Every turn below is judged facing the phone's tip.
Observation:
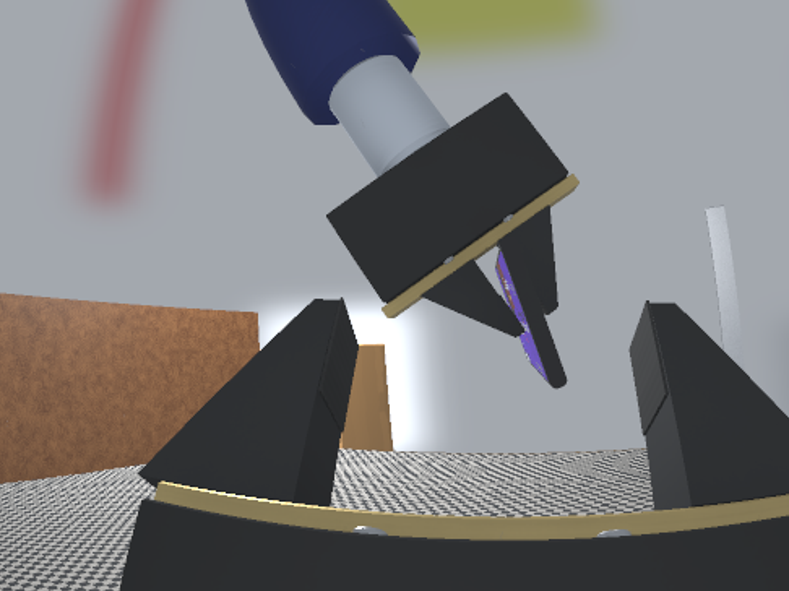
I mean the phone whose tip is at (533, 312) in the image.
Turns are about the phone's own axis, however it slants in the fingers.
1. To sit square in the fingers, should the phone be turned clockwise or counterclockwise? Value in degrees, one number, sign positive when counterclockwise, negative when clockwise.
+15.8
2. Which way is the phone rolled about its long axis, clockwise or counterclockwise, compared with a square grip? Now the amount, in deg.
clockwise, 15.8°
